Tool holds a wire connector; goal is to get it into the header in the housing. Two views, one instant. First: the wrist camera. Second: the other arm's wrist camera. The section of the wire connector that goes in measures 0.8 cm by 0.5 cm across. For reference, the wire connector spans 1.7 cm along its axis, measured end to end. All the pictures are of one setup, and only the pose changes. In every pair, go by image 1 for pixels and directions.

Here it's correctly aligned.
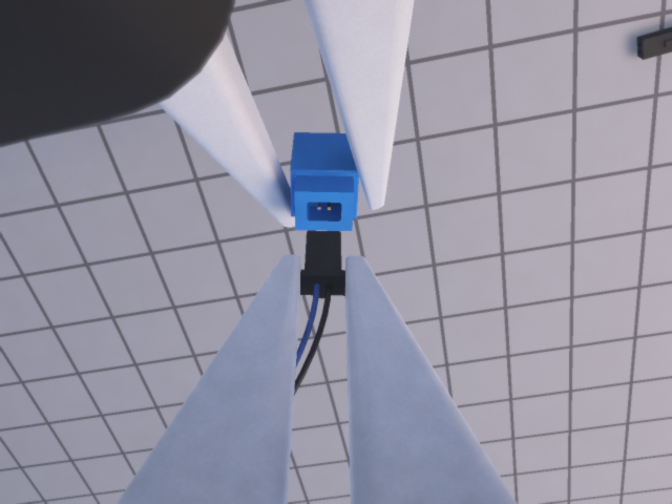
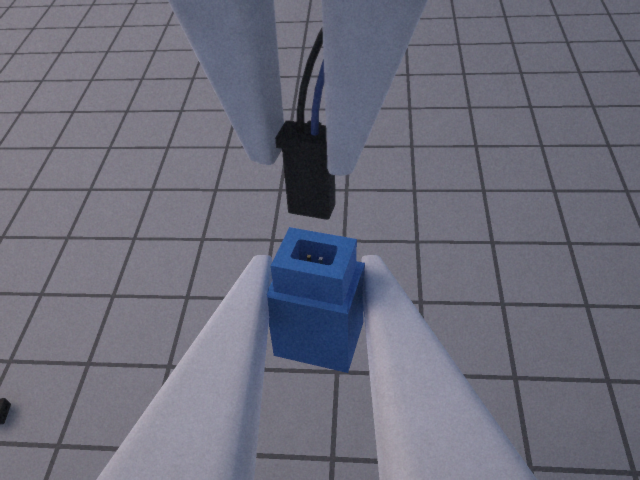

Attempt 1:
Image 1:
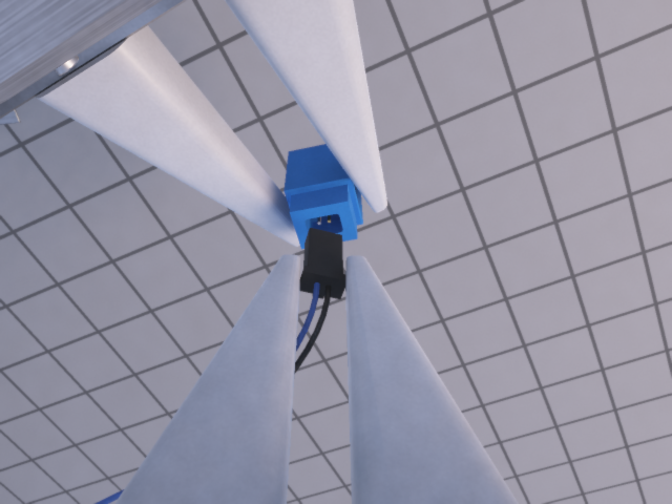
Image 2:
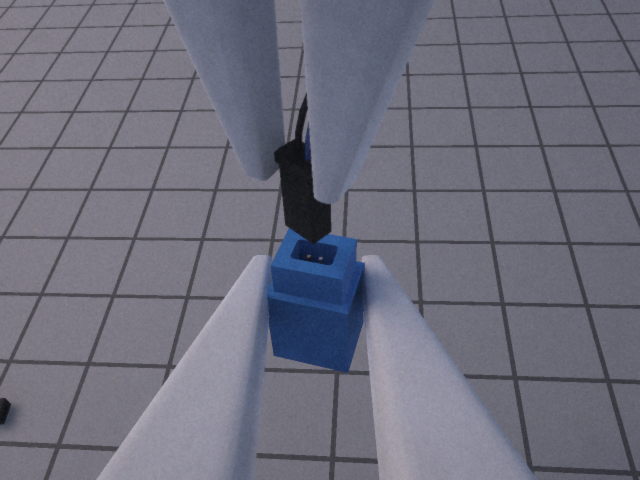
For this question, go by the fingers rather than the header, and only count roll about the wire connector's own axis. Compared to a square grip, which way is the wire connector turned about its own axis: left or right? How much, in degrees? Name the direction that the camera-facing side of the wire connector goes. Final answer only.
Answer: Right, 15 deg
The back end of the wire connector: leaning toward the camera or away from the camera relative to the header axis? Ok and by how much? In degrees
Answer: 0 deg
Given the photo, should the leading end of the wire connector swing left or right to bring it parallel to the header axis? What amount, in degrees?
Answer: 0 deg
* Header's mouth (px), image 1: [324, 225]
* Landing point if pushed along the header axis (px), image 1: [323, 219]
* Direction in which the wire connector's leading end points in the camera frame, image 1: [0.00, -0.61, 0.80]
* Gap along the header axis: 7.8 mm

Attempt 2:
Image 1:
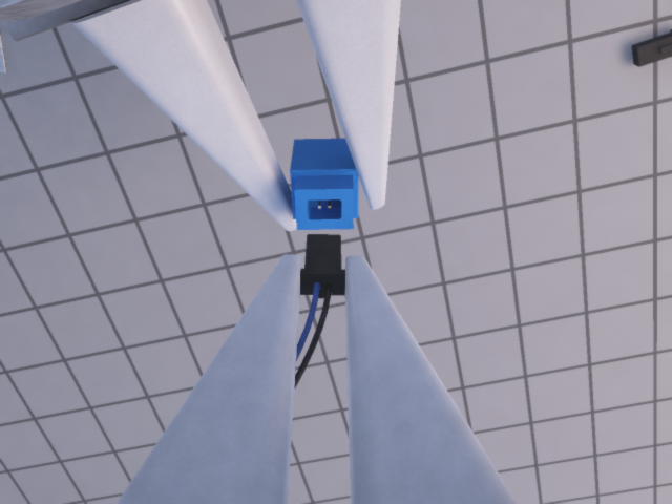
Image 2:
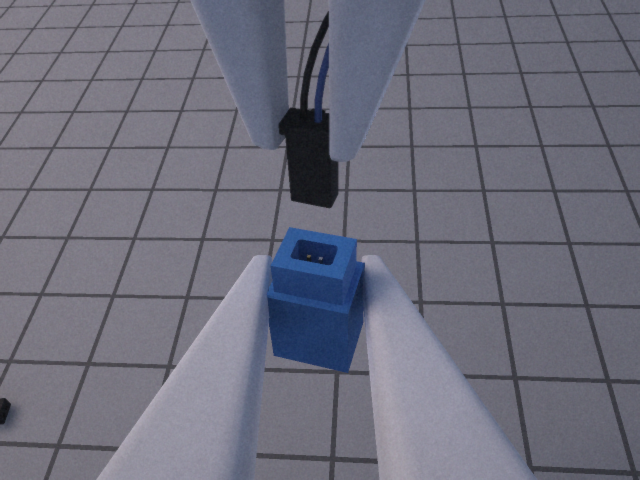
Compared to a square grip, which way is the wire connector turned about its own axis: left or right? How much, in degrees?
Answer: 0 deg
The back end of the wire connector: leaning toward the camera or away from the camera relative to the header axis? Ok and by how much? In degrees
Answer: 0 deg
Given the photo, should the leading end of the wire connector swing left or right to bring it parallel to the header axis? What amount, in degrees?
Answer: 0 deg
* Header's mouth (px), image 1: [324, 209]
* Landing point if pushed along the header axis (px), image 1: [324, 216]
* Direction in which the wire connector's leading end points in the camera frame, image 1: [0.00, -0.54, 0.84]
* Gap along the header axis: 12.6 mm

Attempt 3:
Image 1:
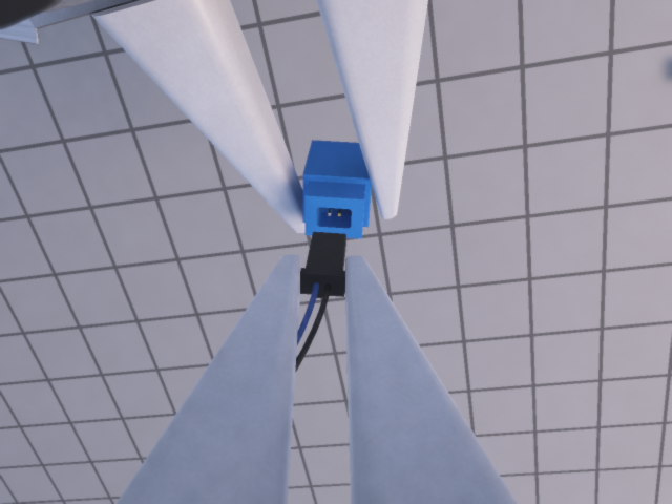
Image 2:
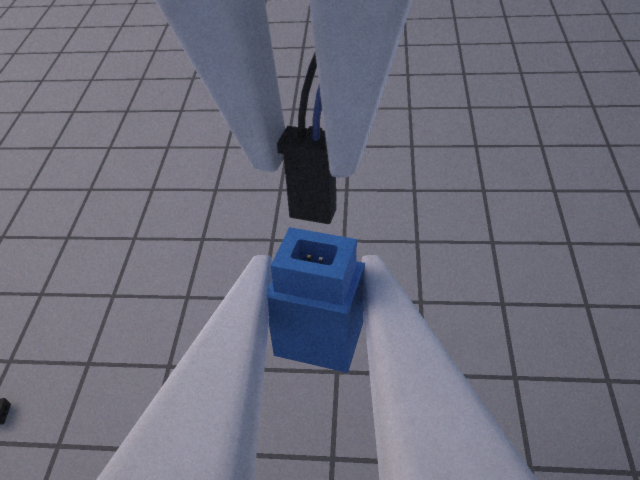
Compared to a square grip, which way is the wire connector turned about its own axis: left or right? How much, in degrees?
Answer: 0 deg
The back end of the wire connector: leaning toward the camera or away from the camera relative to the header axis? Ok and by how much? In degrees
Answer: 0 deg
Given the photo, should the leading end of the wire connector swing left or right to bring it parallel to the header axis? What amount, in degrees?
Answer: 0 deg
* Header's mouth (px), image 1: [333, 217]
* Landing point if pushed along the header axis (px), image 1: [333, 217]
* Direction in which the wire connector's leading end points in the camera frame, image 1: [0.09, -0.57, 0.82]
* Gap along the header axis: 10.3 mm

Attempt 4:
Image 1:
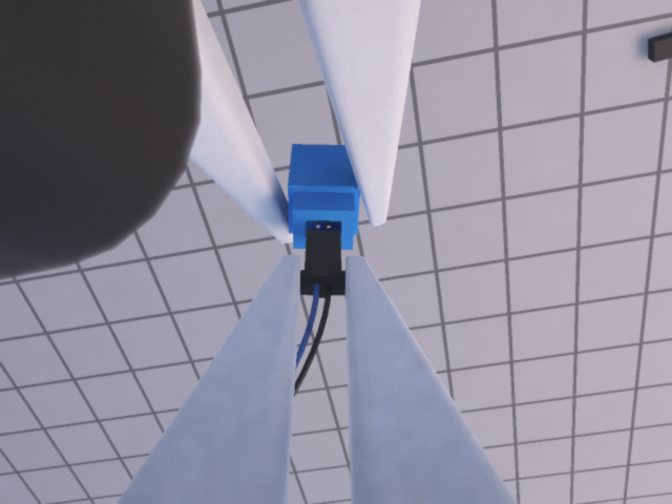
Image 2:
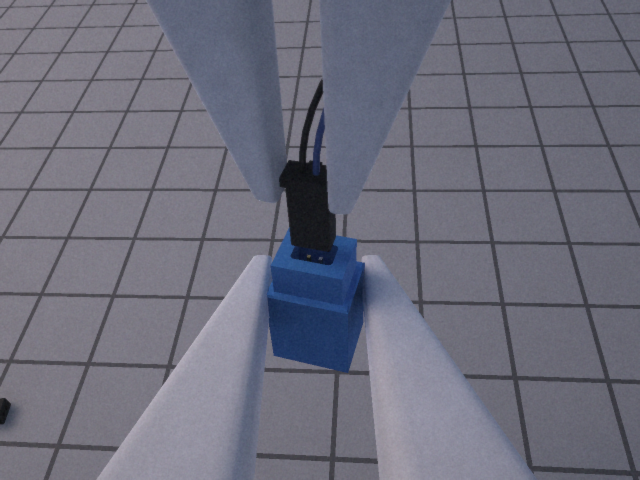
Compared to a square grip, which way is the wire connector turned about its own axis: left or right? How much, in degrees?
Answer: 0 deg
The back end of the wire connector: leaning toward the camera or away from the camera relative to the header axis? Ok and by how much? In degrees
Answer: 0 deg
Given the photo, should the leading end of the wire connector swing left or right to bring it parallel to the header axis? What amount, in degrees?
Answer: 0 deg
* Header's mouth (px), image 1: [323, 230]
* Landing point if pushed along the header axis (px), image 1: [323, 230]
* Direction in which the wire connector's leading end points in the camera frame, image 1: [-0.01, -0.62, 0.79]
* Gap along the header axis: 2.9 mm
